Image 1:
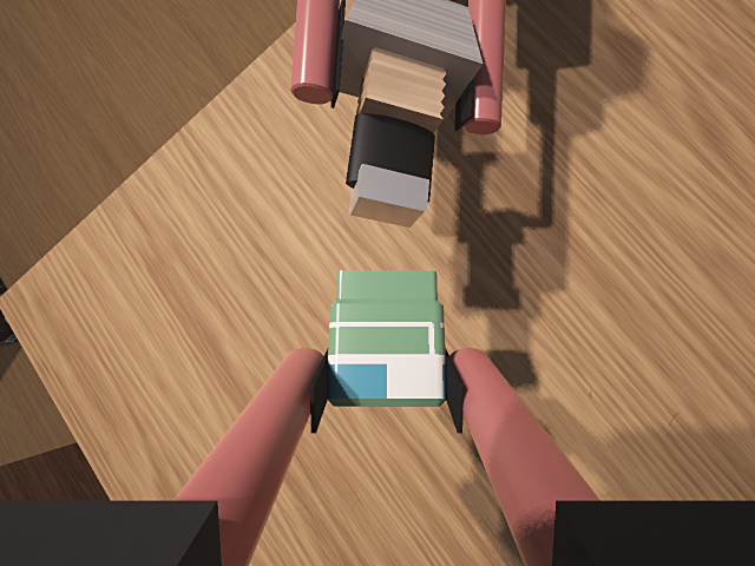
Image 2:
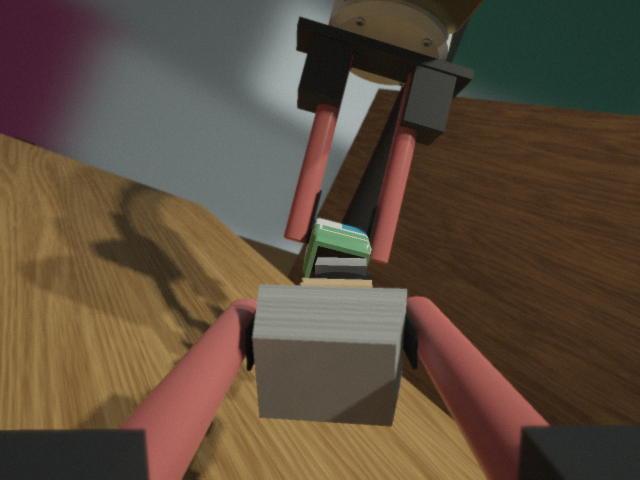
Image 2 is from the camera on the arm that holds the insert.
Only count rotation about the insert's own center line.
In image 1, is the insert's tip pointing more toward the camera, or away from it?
toward
